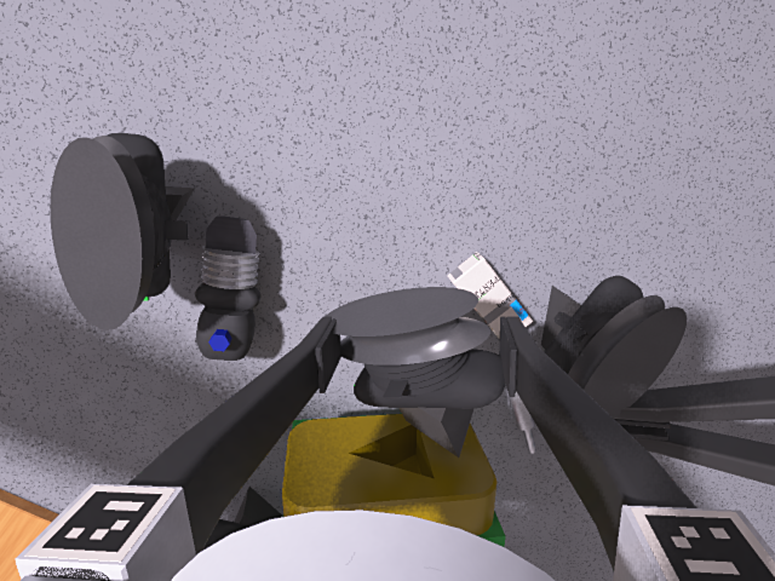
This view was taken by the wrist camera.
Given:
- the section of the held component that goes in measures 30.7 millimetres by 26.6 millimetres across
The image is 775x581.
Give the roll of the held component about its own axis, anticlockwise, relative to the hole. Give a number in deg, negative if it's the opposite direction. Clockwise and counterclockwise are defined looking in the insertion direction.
-32
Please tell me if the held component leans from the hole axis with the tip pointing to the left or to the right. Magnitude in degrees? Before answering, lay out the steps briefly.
Tip at [448, 424]
50 mm back along its center line: [398, 321]
If it were straight, that would be at [455, 299]
The difference has a component of 56.1 px to the left
At about 3.0 px/mm, that's 56.1 / 3.0 = 18.7 mm
Its tail end leans asin(18.7 / 50) = 22° that way, so its tip points to the right
Final answer: right, 22°
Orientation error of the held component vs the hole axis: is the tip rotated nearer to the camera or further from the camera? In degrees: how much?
further, 13°
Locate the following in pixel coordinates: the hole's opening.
[399, 449]
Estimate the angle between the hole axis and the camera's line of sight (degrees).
52°
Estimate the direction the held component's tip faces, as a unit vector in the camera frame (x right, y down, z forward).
[0.38, 0.80, 0.46]
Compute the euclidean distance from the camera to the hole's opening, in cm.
19.7 cm
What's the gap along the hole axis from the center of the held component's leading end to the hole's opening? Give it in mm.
11.7 mm
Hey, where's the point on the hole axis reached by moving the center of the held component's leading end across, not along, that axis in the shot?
[400, 423]
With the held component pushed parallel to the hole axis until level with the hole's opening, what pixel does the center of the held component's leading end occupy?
[446, 450]
